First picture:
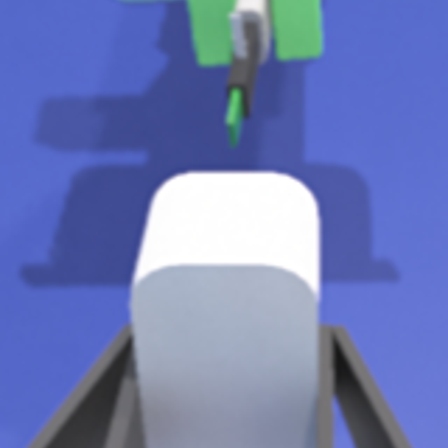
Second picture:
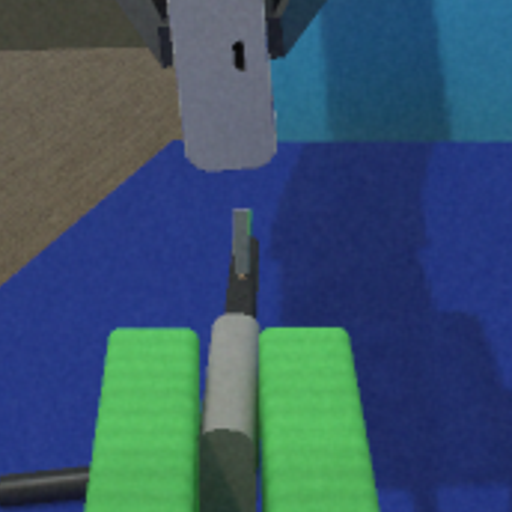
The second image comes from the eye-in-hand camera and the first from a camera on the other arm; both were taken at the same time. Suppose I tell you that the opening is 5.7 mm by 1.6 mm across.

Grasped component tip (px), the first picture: (232, 135)
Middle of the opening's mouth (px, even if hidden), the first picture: (210, 325)
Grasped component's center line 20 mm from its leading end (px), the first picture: (244, 70)
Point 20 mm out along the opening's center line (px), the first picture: (222, 228)
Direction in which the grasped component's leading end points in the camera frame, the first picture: [-0.02, 0.62, -0.79]
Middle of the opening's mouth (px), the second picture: (239, 56)
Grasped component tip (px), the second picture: (248, 226)
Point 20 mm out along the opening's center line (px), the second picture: (239, 104)
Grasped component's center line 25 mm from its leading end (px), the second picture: (239, 328)
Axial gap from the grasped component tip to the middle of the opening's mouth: 51.4 mm
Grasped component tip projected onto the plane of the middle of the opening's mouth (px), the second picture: (245, 72)
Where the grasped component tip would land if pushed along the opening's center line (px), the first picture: (204, 347)
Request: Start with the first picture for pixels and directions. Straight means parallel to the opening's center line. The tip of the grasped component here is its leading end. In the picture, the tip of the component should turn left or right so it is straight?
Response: right
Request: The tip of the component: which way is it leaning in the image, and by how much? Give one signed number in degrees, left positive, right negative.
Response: 2°
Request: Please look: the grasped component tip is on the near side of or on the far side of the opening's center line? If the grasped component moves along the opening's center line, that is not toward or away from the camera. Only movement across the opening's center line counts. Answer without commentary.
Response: Far side
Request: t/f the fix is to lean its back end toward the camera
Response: false
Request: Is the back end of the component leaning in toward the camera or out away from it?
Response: toward
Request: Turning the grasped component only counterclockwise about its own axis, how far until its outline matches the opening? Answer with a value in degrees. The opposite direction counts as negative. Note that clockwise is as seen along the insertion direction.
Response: +5
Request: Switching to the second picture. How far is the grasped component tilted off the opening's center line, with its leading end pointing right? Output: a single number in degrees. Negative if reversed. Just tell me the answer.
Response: +3
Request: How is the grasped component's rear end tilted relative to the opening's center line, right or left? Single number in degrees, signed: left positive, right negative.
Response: +3
